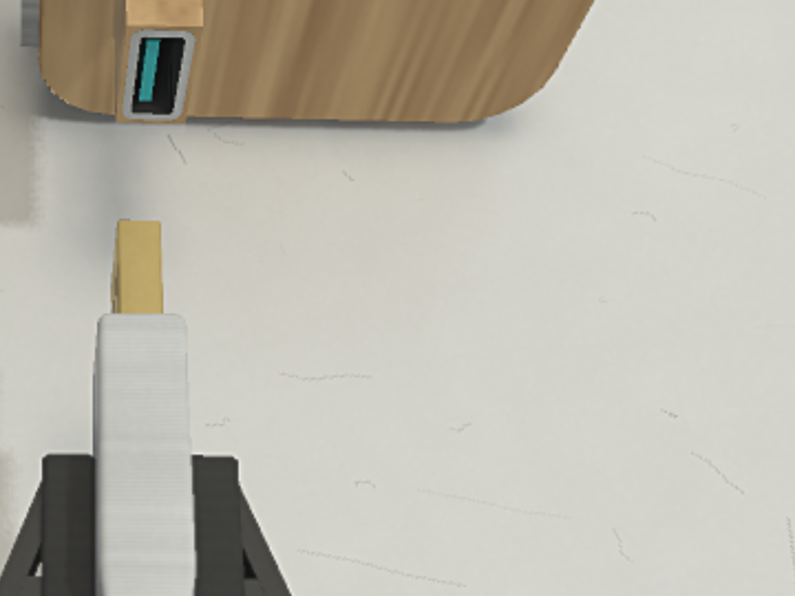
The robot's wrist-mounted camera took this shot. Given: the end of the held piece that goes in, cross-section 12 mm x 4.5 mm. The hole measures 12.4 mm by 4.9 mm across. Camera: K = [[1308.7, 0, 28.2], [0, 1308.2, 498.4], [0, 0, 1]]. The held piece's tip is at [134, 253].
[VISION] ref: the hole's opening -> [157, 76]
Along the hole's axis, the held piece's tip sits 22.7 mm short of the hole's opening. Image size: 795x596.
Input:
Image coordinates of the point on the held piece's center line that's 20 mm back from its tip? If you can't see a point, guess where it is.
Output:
[138, 419]

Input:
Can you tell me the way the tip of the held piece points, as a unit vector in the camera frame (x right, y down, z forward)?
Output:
[0.02, -0.91, 0.42]

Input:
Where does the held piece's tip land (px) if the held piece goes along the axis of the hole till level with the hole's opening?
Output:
[131, 84]

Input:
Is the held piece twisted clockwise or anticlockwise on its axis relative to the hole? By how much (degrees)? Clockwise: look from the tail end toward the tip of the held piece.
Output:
Anticlockwise, 1 degree

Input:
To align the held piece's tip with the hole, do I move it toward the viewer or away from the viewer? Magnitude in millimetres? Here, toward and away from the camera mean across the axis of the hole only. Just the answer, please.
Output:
Toward, 1 mm

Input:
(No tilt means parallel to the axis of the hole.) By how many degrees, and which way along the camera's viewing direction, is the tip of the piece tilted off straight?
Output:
2° away from the camera

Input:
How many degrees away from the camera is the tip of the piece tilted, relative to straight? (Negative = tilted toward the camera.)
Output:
2°
